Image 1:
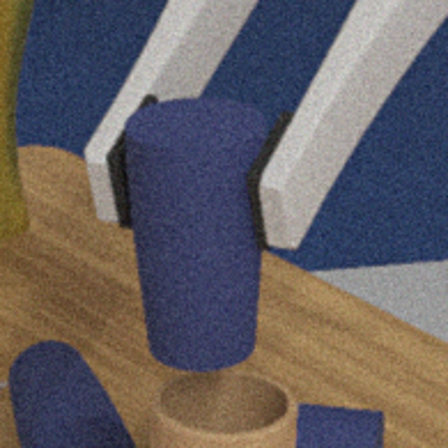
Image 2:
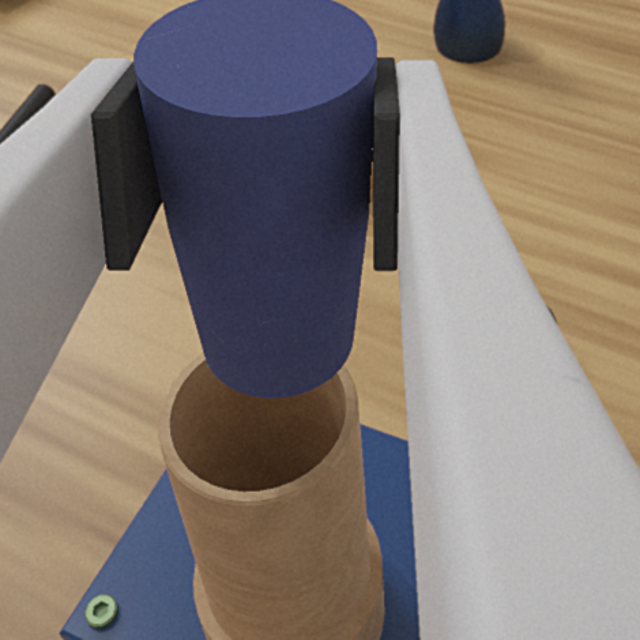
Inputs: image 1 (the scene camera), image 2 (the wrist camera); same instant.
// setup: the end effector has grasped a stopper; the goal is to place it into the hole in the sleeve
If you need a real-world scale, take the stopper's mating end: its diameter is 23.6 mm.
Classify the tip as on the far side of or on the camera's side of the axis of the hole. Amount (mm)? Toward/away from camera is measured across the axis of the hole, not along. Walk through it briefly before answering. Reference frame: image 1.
Image 1: tip at (202,345), hole at (224,401)
Image 2: tip at (278,335), hole at (258,409)
Let g be the gap along the axis, d the offset away from image 1's camera, and s the offset to the right in image 1
s ≈ -4.5 mm
In image 1 it looks 10.1 mm out along the axis: 0.88 g + 0.47 d = 10.1
In image 2 it looks 8.5 mm out along the axis: 0.57 g - 0.81 d - 0.1 s = 8.5
Solving: g = 12.2 mm, d = -1.4 mm
=> camera's side, 1.4 mm
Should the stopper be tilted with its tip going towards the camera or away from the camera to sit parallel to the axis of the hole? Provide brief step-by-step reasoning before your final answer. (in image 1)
If it were straight, the stopper would be seen about 63° from end-on
It's seen about 62° from end-on
Its top leans 63 - 62 = 1° towards the camera, so its tip points away from the camera
=> towards
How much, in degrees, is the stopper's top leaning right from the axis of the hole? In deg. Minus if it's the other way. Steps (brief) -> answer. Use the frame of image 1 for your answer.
Tip at (202,345)
30 mm back along its center line: (197,197)
If it were straight, that would be at (206,195)
The difference has a component of 9.5 px left
At about 5.57 px/mm, that's 9.5 / 5.57 = 1.7 mm
Its top leans asin(1.7 / 30) = 3° that way, so its tip points right
=> -3
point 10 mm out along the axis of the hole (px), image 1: (226,353)
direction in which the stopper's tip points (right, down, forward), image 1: [0.03, 0.93, 0.37]
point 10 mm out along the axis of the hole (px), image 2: (250,364)
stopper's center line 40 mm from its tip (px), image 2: (259,82)
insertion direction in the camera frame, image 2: [0.03, 0.78, 0.63]
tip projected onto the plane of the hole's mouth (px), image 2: (287,391)
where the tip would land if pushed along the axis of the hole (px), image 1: (200,403)
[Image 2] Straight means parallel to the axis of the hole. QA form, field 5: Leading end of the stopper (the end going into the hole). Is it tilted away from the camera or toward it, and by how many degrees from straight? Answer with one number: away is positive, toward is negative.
-2°
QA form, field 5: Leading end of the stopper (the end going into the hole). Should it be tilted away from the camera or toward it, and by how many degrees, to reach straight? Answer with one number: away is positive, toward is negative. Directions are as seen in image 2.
2°
